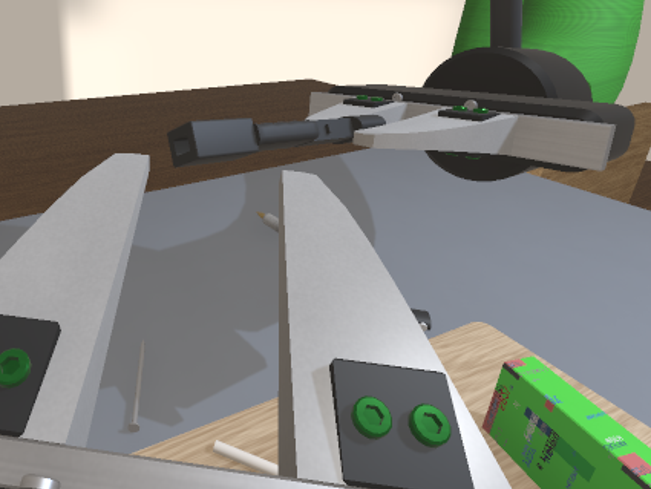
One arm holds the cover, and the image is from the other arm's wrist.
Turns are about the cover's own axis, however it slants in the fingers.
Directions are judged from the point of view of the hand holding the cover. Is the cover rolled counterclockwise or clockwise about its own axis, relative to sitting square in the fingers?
clockwise
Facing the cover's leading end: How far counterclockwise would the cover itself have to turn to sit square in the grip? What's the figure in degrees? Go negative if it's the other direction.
-24
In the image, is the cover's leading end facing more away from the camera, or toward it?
toward
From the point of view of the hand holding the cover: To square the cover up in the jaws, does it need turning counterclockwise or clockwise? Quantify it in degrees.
24 degrees counterclockwise
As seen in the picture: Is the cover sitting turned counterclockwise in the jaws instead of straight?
yes
